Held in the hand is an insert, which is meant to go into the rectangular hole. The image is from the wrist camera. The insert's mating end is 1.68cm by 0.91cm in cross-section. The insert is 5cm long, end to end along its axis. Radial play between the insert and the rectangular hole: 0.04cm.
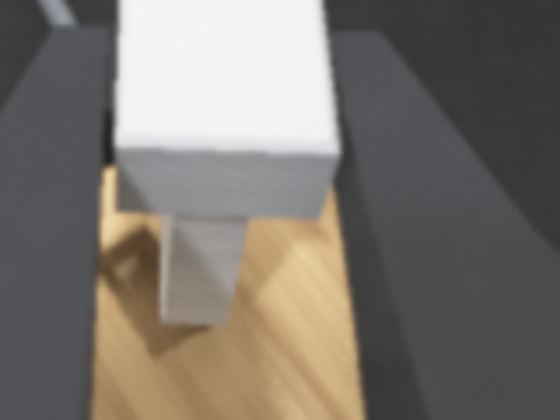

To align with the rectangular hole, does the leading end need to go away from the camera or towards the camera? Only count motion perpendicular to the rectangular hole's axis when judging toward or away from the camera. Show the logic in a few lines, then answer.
Leading end at (192, 268), rectangular hole at (151, 287)
Gap along the axis ≈ 3.7 mm
Pushed straight in, it lands at (191, 278)
Its miss has a component of 13.3 px away from the camera
Scale that way ≈ 6.62 px/mm
Offset = 13.3 / 6.62 = 2.0 mm
Final answer: Towards

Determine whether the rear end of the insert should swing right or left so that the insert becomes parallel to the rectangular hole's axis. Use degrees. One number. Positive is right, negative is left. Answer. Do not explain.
-1

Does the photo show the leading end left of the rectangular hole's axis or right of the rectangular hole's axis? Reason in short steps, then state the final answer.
Leading end at (192, 268), rectangular hole at (151, 287)
Gap along the axis ≈ 3.7 mm
Pushed straight in, it lands at (191, 278)
Its miss has a component of 38.7 px right
Scale that way ≈ 6.85 px/mm
Offset = 38.7 / 6.85 = 5.6 mm
Final answer: Right

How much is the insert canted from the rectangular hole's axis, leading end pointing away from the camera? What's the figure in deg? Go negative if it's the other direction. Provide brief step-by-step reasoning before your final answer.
If it were straight, the insert would be seen about 22° from end-on
It's seen about 28° from end-on
Its rear end leans 28 - 22 = 6° away from the camera, so its leading end points towards the camera
Final answer: -6

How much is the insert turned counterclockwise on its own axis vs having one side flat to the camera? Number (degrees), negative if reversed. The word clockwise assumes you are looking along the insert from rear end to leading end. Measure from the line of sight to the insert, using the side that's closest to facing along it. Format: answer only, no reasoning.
9

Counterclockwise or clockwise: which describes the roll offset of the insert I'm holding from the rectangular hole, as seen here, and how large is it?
Clockwise, 35°.

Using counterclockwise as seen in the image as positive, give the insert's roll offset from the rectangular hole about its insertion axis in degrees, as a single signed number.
-35
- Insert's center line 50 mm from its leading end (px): (225, 55)
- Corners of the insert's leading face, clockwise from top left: (161, 215), (222, 217), (226, 325), (160, 323)
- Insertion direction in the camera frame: [-0.02, 0.61, 0.79]
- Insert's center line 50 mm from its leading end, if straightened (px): (216, 89)
